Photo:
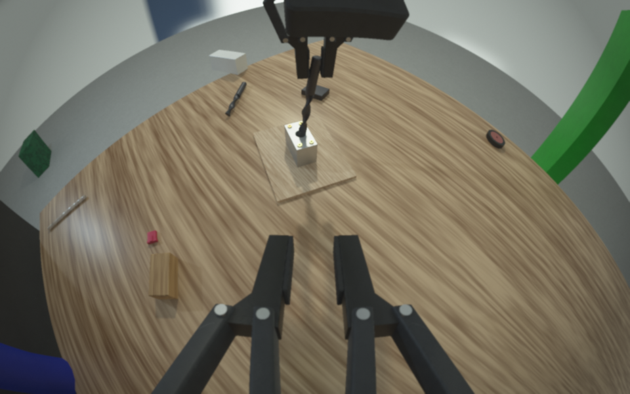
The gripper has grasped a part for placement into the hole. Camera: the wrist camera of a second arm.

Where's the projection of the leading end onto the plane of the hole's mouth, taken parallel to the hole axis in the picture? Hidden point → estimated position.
[302, 133]
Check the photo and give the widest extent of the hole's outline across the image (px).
10 px
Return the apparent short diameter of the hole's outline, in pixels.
7 px
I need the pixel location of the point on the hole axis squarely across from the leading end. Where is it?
[300, 132]
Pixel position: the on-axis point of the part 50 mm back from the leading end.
[309, 96]
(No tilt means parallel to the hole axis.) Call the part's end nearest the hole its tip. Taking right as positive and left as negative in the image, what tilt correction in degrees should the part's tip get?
8.7°
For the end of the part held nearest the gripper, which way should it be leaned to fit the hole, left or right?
left
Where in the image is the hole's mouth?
[300, 133]
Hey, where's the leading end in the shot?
[302, 131]
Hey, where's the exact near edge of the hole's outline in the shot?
[300, 137]
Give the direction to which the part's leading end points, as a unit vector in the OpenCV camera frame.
[-0.18, 0.56, 0.81]
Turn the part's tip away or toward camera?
away
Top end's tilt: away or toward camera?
away
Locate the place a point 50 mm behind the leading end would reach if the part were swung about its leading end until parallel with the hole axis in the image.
[302, 97]
